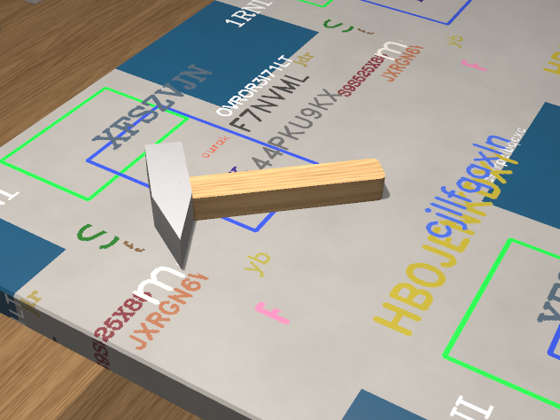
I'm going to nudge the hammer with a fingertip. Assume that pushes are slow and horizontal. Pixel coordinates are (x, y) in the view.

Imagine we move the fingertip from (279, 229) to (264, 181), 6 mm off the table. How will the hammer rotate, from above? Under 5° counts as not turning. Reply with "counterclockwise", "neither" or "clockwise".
counterclockwise
